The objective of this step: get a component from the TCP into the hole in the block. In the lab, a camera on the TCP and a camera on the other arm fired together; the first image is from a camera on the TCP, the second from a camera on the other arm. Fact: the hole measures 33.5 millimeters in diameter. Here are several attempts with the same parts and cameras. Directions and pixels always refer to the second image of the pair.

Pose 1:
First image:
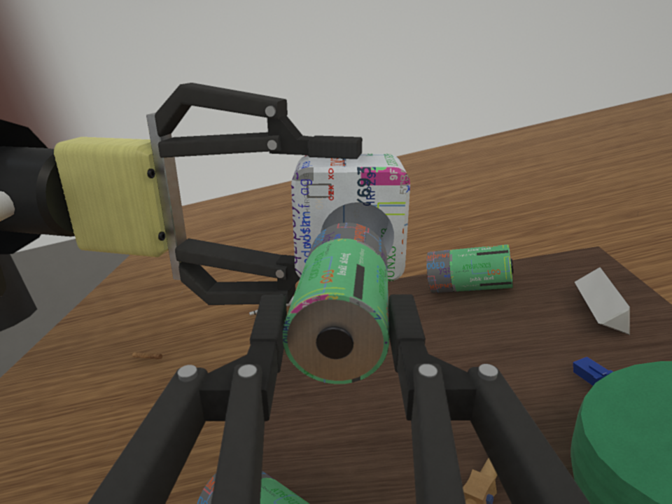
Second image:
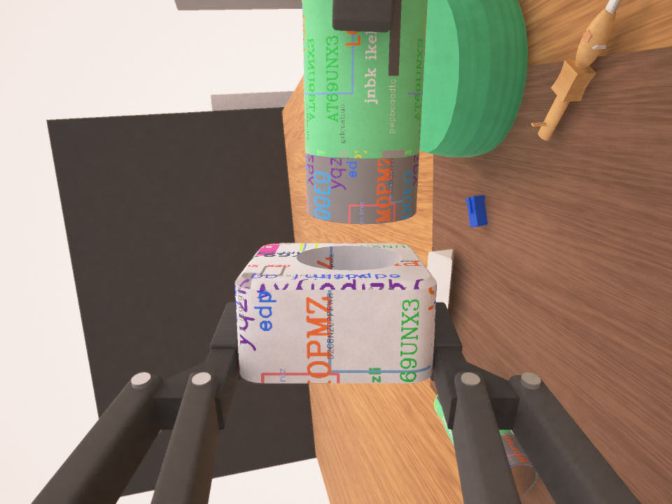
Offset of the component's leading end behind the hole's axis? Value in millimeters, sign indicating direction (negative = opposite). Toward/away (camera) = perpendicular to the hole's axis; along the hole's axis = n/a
-4.2
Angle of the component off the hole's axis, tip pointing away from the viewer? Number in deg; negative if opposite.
5
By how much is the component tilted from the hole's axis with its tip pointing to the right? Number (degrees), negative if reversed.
0

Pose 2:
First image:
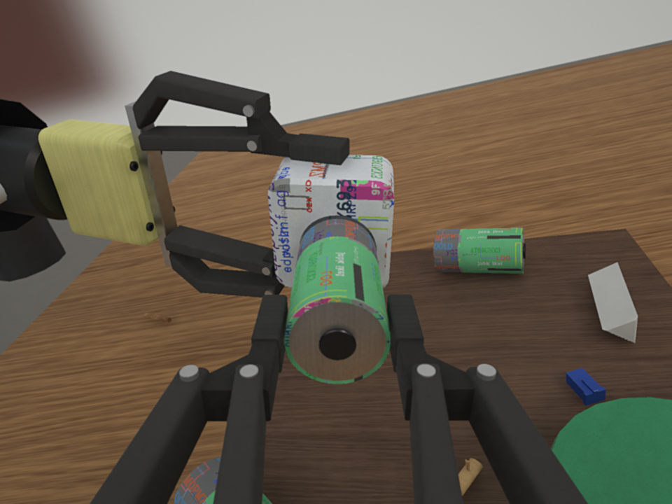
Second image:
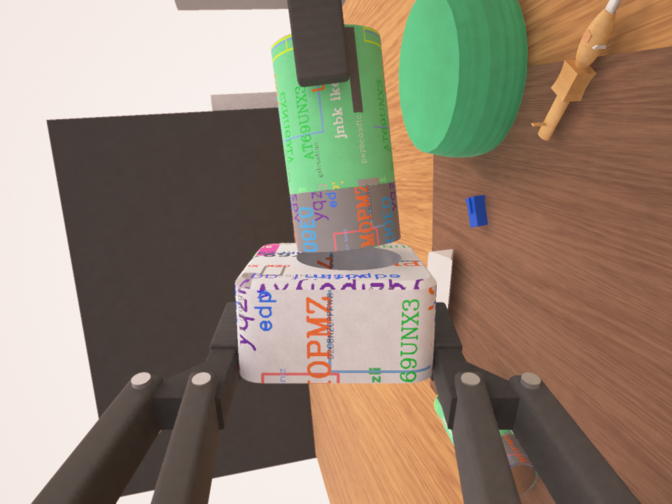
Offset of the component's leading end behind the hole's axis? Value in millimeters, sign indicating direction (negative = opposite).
0.1
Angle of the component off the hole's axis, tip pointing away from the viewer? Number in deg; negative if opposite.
-5
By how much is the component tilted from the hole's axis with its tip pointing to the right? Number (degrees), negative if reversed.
7

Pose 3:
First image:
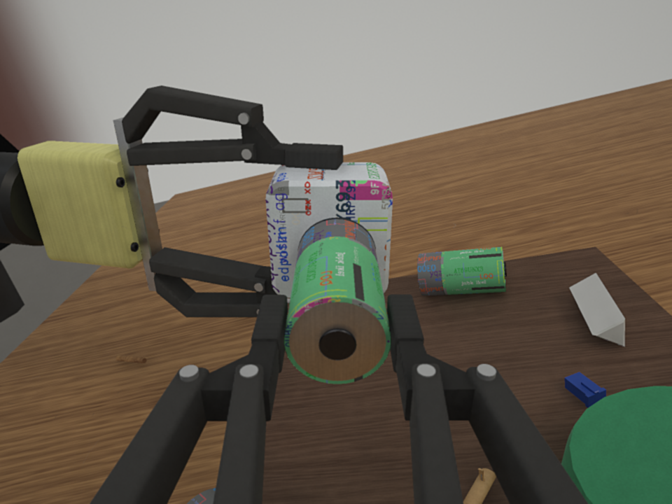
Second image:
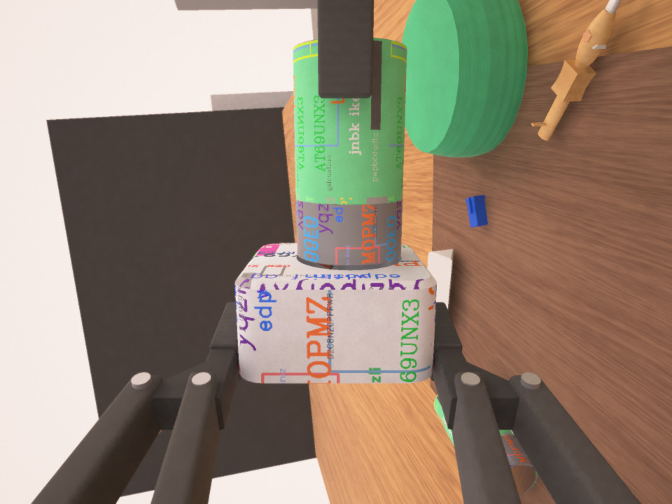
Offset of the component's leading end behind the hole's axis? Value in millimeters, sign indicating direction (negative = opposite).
0.0
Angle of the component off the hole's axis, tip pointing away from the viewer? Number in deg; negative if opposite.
0
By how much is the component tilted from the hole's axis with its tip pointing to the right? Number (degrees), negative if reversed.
0
